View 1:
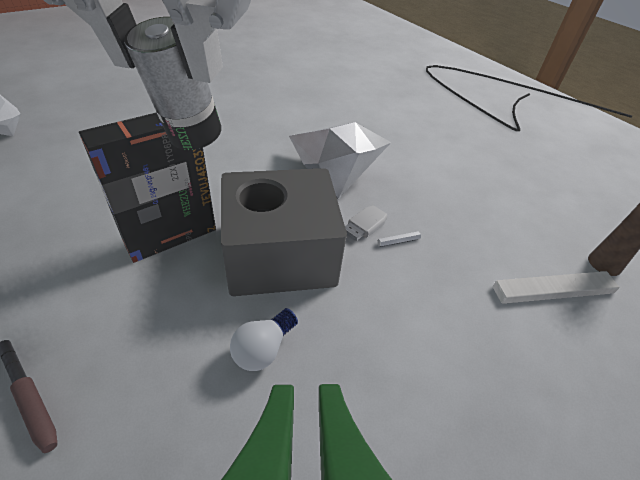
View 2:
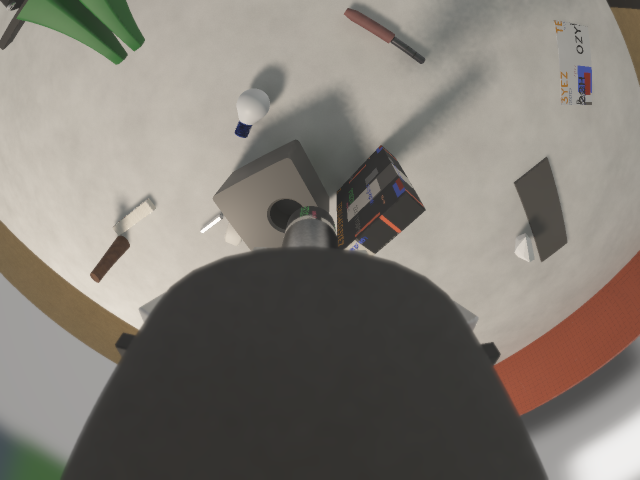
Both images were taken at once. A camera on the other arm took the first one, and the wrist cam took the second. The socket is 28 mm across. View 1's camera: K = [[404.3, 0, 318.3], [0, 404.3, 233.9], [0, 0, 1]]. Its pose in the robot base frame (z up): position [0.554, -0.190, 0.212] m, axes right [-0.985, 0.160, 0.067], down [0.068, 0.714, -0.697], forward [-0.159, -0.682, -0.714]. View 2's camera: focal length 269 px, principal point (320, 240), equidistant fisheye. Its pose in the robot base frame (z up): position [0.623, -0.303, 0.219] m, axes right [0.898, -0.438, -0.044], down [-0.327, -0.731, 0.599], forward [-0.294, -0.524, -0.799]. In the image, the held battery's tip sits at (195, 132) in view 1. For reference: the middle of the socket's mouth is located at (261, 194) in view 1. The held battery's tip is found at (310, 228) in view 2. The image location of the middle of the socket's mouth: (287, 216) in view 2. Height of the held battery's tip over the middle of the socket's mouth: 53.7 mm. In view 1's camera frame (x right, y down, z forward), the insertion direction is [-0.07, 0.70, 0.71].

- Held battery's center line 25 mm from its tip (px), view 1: (178, 88)
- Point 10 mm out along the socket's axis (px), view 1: (261, 181)
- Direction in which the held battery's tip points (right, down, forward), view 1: [0.05, 0.57, 0.82]
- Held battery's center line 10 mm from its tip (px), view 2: (310, 236)
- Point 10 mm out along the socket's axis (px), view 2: (285, 223)
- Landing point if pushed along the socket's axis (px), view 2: (316, 185)
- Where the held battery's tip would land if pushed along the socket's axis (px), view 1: (209, 212)
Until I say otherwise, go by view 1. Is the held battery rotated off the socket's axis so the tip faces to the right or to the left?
Right
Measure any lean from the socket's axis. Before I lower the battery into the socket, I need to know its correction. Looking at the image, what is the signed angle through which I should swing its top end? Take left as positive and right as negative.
-8°
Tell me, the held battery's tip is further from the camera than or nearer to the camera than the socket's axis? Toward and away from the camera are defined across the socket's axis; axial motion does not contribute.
Nearer
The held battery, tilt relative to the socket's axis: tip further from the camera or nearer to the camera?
Further
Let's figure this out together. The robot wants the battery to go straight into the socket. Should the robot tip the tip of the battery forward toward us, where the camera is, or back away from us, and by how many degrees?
Forward toward us, 8 degrees.
